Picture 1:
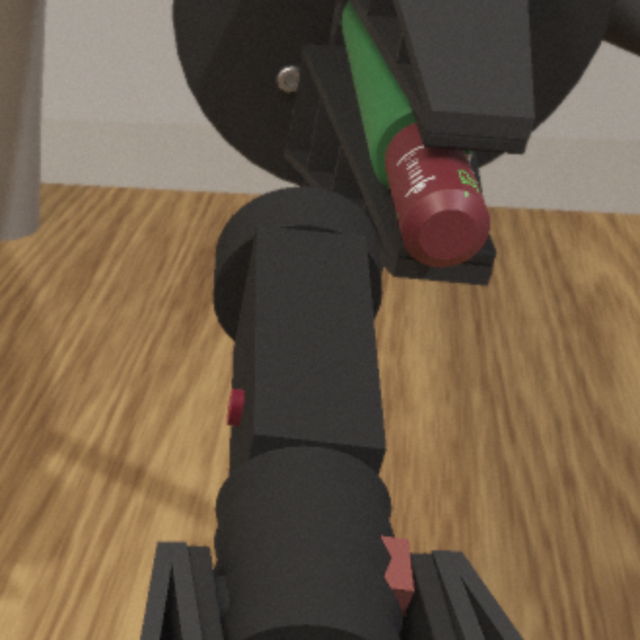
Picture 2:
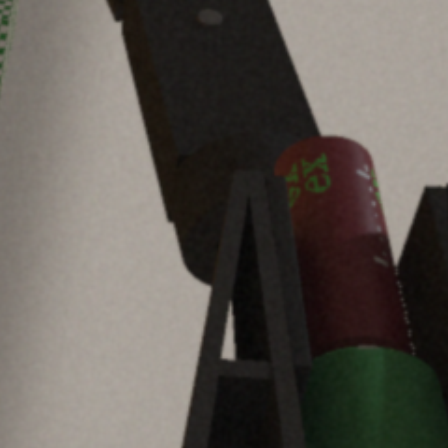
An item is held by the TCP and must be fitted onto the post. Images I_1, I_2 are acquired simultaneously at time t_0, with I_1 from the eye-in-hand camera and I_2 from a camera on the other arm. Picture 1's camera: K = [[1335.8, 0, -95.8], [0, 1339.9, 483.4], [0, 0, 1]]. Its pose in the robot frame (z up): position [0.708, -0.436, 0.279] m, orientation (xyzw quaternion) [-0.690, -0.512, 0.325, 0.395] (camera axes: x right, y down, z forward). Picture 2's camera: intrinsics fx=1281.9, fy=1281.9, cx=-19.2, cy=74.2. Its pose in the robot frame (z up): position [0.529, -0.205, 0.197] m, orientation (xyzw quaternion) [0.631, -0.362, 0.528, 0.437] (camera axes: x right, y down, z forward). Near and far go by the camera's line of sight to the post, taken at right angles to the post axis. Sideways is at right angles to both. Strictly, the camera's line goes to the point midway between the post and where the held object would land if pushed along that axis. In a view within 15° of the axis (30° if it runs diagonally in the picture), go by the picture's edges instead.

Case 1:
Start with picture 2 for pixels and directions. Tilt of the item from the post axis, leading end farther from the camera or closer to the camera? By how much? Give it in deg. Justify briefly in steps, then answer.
Leading end at (262, 242)
30 mm back along its center line: (208, 70)
If it were straight, that would be at (243, 72)
The difference has a component of 8.5 px closer to the camera
At about 5.62 px/mm, that's 8.5 / 5.62 = 1.5 mm
Its back end leans asin(1.5 / 30) = 3° that way, so its leading end points farther from the camera
So: 3° farther

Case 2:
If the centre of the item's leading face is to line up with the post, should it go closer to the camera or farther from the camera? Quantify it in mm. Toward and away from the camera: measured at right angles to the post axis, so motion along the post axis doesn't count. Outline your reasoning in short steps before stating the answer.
Picture 2: leading end at (262, 242), post at (321, 157)
Picture 1: leading end at (295, 254), post at (447, 234)
Let g be the gap along the axis, d the offset away from picture 2's camera, and s the offset to the right in picture 2
s ≈ -7.5 mm
In picture 2 it looks -8.8 mm out along the axis: 0.72 g - 0.7 d - 0.03 s = -8.8
In picture 1 it looks -16.9 mm across the axis (right is positive): -0.74 d + 0.68 s = -16.9
Solving: g = 3.0 mm, d = 15.9 mm
So: 15.9 mm closer

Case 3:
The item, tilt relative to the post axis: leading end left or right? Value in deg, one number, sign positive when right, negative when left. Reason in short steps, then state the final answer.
Leading end at (262, 242)
30 mm back along its center line: (208, 70)
If it were straight, that would be at (243, 72)
The difference has a component of 33.5 px left
At about 7.62 px/mm, that's 33.5 / 7.62 = 4.4 mm
Its back end leans asin(4.4 / 30) = 8° that way, so its leading end points right
So: 8

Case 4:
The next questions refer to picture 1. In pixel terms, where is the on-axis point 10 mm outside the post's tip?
(458, 269)

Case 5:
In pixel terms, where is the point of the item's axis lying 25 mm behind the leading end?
(298, 380)

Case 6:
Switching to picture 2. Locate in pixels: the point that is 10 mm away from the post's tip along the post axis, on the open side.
(310, 93)

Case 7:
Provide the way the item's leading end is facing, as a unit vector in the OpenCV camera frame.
[0.08, 0.67, -0.74]

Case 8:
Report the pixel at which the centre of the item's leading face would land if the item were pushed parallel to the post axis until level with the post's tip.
(265, 263)

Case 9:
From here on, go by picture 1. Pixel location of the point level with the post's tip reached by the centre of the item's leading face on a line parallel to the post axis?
(294, 244)
